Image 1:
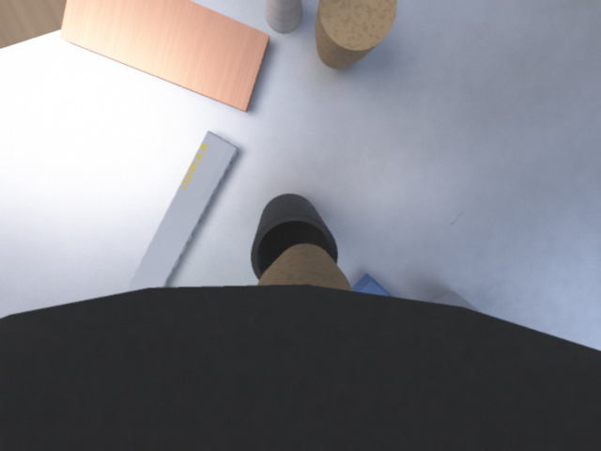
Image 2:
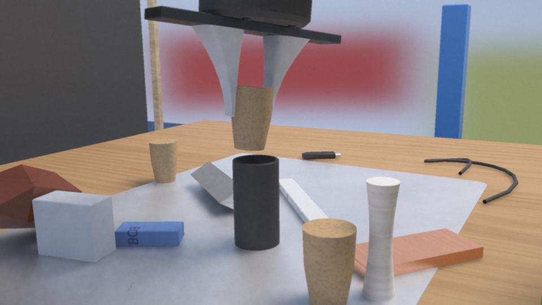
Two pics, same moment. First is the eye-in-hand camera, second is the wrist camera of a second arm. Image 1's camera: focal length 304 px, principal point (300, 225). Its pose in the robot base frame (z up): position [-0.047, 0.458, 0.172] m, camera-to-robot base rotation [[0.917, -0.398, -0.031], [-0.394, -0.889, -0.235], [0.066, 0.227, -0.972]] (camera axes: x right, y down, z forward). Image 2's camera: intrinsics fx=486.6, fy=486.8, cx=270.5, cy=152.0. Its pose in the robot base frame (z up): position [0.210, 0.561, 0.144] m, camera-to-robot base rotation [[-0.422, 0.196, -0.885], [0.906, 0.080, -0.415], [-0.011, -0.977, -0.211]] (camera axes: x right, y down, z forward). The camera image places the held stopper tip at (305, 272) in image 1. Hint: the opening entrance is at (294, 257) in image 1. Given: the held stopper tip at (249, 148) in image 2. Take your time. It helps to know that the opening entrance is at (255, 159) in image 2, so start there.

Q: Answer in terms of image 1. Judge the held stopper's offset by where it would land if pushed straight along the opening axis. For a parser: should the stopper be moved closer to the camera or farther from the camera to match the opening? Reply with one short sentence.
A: It should be moved closer to the camera.
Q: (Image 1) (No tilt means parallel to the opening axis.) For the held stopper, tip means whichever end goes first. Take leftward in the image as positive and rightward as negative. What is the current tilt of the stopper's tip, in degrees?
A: -5.8°
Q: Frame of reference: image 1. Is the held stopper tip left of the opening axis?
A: no
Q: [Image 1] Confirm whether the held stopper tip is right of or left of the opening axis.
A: right
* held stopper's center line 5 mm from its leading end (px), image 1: (305, 278)
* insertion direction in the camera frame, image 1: [-0.07, -0.23, 0.97]
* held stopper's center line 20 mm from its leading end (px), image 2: (251, 116)
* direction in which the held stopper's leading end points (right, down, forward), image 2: [-0.07, 0.99, 0.14]
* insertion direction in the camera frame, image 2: [0.01, 0.98, 0.21]
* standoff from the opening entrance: 7.1 mm
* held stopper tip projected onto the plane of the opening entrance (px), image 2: (249, 159)
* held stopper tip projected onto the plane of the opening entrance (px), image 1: (303, 264)
